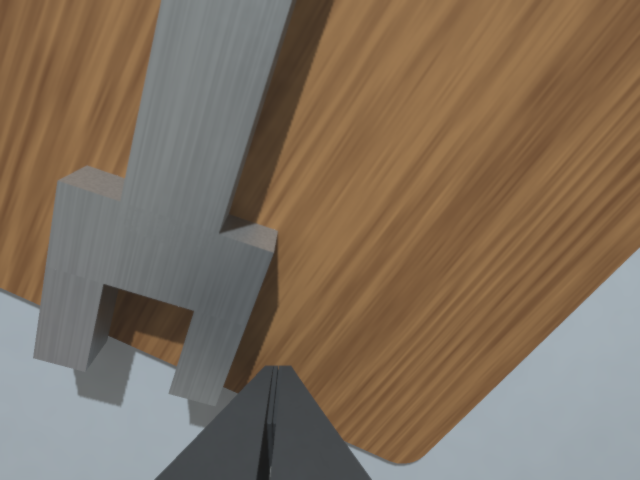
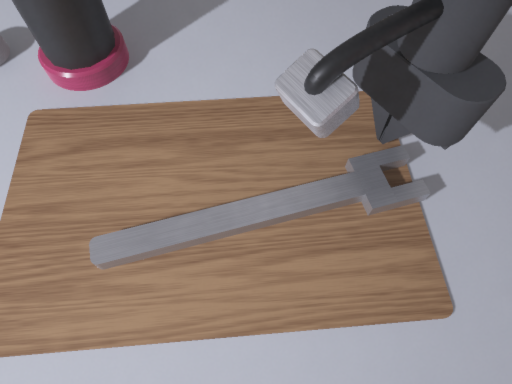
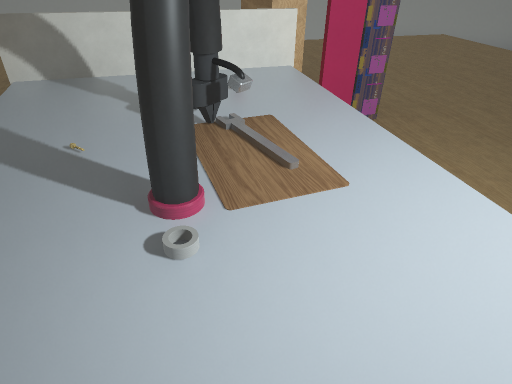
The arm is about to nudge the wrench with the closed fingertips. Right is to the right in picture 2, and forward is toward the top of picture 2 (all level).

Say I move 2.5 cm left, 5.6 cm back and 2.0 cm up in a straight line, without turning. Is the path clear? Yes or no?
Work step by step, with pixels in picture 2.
Path of the gripper's tip: (386, 137) to (375, 176)
Height above the table: 0.5 cm to 2.5 cm
After 1.2 cm, a finger hits the wrench at (383, 149).
Answer: No
